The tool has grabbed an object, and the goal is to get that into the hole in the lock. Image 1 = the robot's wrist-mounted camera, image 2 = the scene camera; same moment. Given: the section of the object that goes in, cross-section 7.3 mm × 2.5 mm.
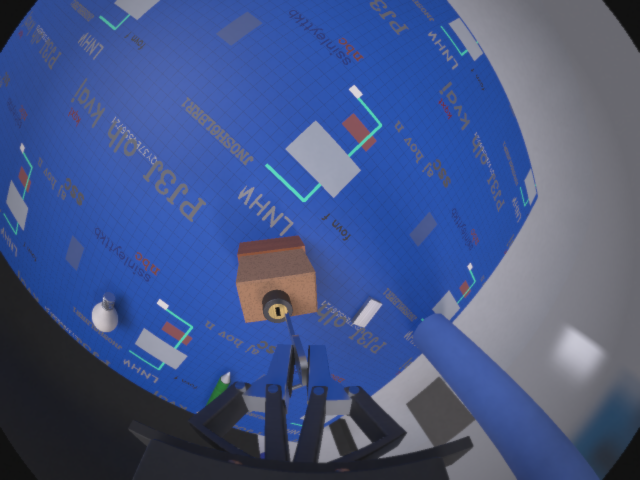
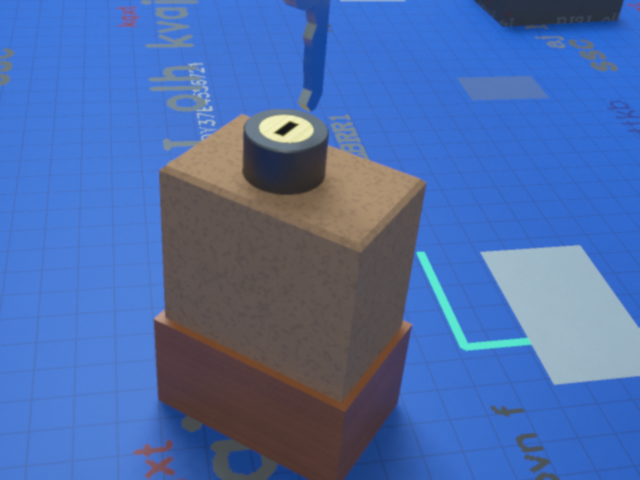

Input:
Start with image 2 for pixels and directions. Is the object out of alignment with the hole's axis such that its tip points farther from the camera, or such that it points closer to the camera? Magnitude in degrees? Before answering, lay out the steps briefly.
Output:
Tip at x=309, y=108
20 mm back along its center line: x=314, y=33
If it were straight, that would be at x=314, y=31
The difference has a component of 2.5 px closer to the camera
At about 1.79 px/mm, that's 2.5 / 1.79 = 1.4 mm
Its back end leans asin(1.4 / 20) = 4° that way, so its tip points farther from the camera
Answer: Farther, 4°
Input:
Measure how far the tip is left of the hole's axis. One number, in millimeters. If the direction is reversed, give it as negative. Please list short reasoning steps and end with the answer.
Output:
Tip at x=309, y=108, hole at x=286, y=128
Gap along the axis ≈ 6.9 mm
Pushed straight in, it lands at x=307, y=133
Its miss has a component of 21.2 px right
Scale that way ≈ 4.04 px/mm
Offset = 21.2 / 4.04 = 5.2 mm
Answer: -5.2
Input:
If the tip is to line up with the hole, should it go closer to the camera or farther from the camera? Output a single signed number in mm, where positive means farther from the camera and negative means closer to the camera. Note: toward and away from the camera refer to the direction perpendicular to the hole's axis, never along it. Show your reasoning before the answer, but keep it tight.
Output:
Image 2: tip at x=309, y=108, hole at x=286, y=128
Image 1: tip at x=286, y=314, hole at x=277, y=311
Let g be the gap along the axis, d the offset away from image 2's camera, and s the offset to the right in image 2
s ≈ 5.2 mm
In image 2 it looks 5.2 mm out along the axis: 0.87 g + 0.49 d - 0.01 s = 5.2
In image 1 it looks 3.0 mm out along the axis: 0.59 g - 0.71 d - 0.4 s = 3.0
Solving: g = 6.9 mm, d = -1.5 mm
Answer: 1.5
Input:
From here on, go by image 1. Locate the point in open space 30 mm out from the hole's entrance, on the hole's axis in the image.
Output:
x=283, y=340
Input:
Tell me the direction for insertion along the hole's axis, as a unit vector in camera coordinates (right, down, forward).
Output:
[-0.25, -0.31, 0.92]
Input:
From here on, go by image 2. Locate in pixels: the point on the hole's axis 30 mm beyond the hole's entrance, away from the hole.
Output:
x=293, y=13
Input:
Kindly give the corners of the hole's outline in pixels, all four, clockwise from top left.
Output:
x=272, y=133, x=289, y=120, x=300, y=124, x=283, y=137
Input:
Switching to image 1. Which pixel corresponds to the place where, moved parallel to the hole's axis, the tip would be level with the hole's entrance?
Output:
x=285, y=308
